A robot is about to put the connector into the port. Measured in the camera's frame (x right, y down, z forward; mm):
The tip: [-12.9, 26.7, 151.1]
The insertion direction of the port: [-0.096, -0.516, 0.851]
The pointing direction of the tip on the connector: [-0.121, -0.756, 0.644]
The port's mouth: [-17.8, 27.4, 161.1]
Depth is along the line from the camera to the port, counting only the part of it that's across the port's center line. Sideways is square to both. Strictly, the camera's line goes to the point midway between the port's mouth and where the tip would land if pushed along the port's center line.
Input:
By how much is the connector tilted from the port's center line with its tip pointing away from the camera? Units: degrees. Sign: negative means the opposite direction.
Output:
-18

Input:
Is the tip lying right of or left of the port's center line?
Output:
Right

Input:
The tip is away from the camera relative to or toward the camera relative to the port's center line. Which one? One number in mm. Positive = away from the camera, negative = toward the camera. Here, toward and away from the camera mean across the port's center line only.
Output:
-5.9

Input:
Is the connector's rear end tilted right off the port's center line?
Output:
Yes
